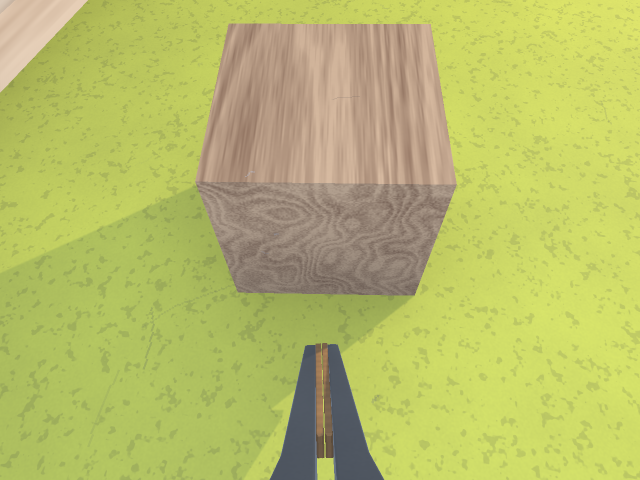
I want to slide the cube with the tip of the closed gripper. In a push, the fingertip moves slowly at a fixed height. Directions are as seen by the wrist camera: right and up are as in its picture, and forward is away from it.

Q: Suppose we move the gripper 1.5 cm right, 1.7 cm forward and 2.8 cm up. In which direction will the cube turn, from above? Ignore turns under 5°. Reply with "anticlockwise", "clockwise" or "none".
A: anticlockwise
